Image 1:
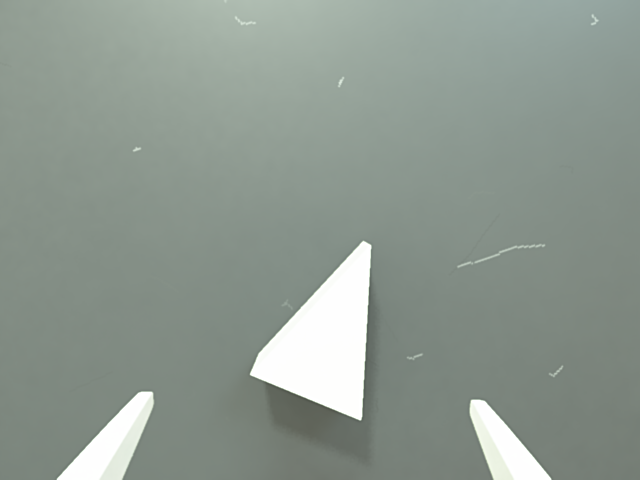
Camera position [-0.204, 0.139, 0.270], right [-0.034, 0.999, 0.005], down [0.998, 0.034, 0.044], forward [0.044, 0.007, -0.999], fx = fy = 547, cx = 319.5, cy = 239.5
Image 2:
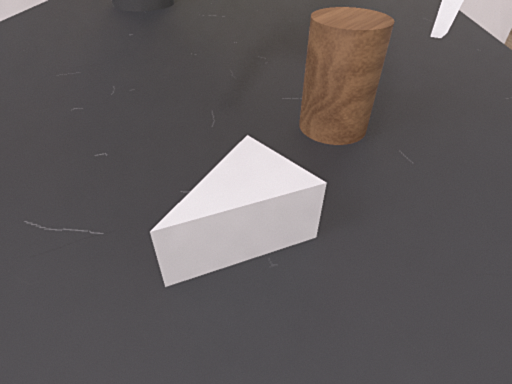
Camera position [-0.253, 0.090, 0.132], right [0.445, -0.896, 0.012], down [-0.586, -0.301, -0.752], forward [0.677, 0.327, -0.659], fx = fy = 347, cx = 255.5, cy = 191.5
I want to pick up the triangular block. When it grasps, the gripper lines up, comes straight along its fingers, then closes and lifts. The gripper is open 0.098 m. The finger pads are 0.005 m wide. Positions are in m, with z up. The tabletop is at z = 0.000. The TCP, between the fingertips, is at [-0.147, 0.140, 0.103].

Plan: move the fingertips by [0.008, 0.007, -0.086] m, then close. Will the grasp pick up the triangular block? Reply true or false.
true

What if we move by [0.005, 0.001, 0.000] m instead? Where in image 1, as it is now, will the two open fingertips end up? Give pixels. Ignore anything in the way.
[156, 414] and [473, 422]

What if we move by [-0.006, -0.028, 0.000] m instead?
[62, 376] and [380, 384]

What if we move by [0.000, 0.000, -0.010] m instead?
[162, 387] and [461, 395]

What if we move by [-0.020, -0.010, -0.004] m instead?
[124, 329] and [436, 337]

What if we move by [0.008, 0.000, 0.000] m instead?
[152, 423] and [469, 431]

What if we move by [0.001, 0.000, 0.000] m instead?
[153, 400] and [470, 408]

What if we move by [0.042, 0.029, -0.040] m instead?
[258, 473] and [512, 479]

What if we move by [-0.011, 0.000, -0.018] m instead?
[169, 347] and [457, 355]
